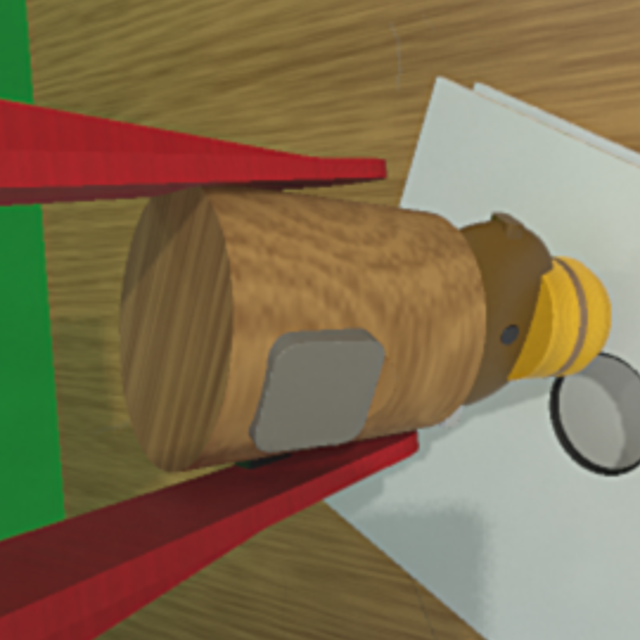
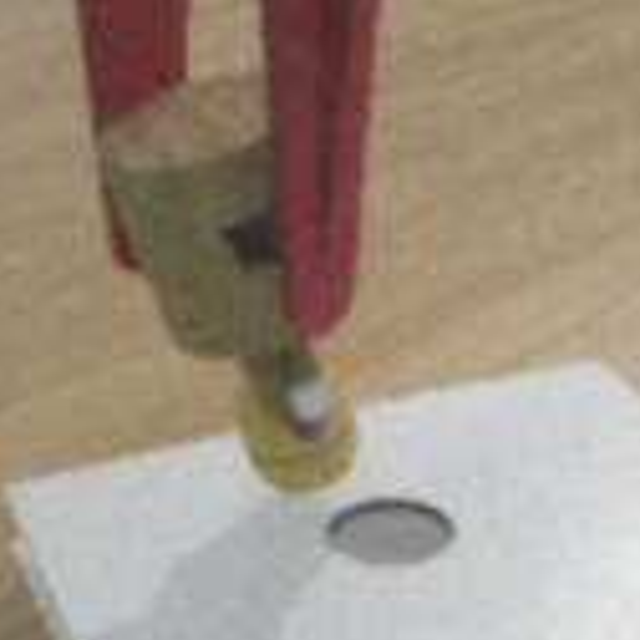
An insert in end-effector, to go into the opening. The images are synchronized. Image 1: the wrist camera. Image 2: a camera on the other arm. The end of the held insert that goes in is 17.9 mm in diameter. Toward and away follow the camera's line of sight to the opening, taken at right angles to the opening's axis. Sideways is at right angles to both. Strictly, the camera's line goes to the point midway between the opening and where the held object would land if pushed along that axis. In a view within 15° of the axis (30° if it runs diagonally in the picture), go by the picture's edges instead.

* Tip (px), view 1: (576, 315)
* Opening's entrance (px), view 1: (601, 414)
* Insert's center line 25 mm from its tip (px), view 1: (444, 317)
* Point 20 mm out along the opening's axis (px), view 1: (528, 446)
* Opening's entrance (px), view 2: (391, 531)
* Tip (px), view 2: (310, 465)
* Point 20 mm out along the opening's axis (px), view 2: (390, 415)
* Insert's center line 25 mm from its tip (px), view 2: (267, 331)
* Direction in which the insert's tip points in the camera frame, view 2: [0.16, 0.74, 0.65]
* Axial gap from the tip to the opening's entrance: 5.4 mm
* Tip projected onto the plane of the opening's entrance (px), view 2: (311, 495)
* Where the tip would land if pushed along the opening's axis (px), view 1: (594, 311)

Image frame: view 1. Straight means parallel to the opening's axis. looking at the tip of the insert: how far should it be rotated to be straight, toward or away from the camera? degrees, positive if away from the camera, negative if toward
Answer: +10°

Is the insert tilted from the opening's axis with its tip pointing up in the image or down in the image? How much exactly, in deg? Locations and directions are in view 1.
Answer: Down, 10°

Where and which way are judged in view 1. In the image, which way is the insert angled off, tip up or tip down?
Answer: Tip down

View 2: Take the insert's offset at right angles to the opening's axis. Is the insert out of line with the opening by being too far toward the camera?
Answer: No

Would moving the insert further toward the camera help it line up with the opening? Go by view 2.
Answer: Yes
